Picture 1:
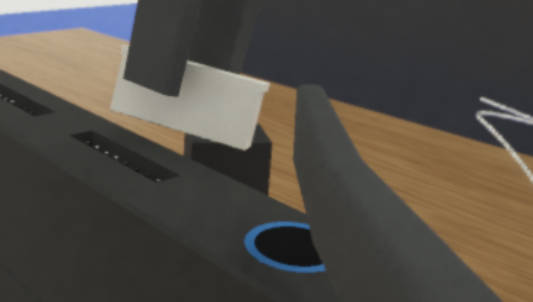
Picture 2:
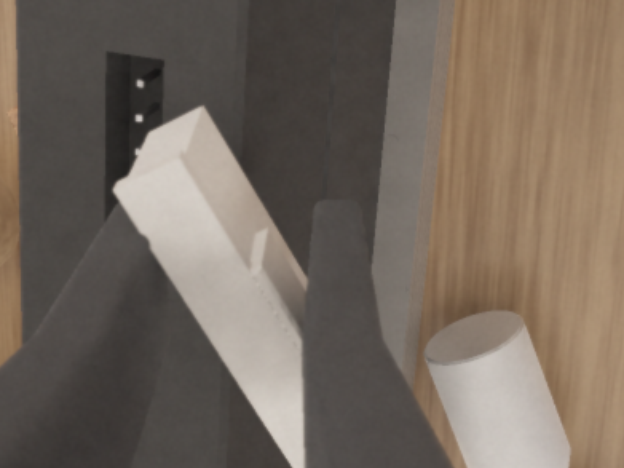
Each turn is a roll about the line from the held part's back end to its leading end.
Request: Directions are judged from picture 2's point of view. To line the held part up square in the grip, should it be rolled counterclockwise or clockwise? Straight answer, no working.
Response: clockwise
